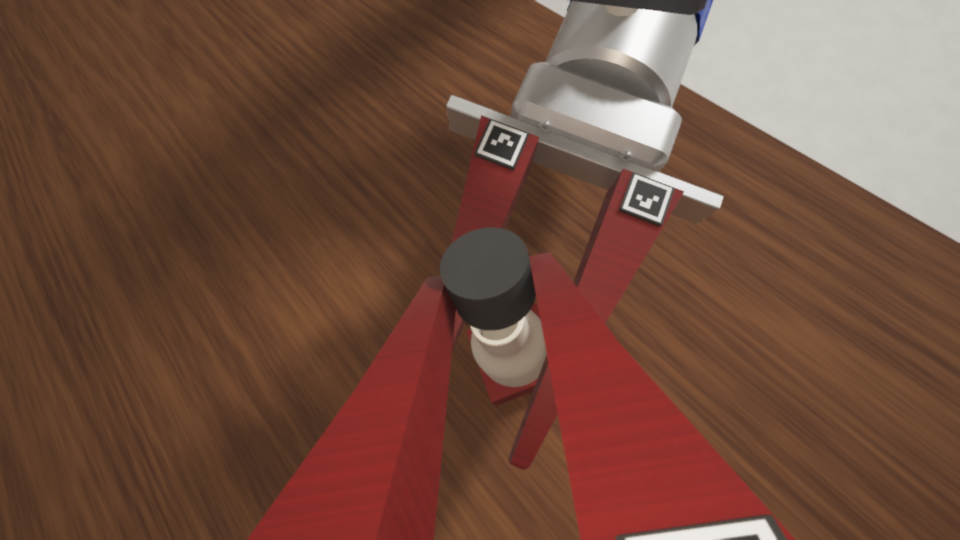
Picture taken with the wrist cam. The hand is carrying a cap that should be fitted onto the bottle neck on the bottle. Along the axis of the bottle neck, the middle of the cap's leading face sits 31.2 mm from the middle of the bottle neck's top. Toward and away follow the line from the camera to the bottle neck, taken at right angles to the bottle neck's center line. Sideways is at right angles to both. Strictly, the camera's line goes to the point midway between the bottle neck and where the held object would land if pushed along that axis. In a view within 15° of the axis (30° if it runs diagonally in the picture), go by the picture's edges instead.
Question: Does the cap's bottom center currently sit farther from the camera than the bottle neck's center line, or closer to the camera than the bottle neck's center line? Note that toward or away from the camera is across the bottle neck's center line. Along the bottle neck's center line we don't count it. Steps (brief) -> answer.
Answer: Bottom at (495, 295), bottle neck at (496, 318)
Gap along the axis ≈ 31.2 mm
Pushed straight on, it lands at (508, 323)
Its miss has a component of 10.3 px closer to the camera
Scale that way ≈ 2.46 px/mm
Offset = 10.3 / 2.46 = 4.2 mm
Answer: Closer
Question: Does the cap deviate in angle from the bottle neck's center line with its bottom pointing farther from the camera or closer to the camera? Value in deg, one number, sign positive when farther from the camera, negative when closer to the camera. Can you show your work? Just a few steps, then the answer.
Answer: If it were straight, the cap would be seen about 23° from end-on
It's seen about 36° from end-on
Its top leans 36 - 23 = 13° farther from the camera, so its bottom points closer to the camera
Answer: -13
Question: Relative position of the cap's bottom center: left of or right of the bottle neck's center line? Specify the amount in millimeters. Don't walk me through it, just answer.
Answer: 3.4 mm right
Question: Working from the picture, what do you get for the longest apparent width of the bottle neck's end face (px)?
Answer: 54
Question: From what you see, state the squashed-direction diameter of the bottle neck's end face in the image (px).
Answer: 51
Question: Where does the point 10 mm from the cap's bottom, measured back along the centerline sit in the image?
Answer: (488, 277)
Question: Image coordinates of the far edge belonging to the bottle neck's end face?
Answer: (484, 296)
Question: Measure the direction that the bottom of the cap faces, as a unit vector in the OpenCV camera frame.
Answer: [0.22, 0.59, 0.77]
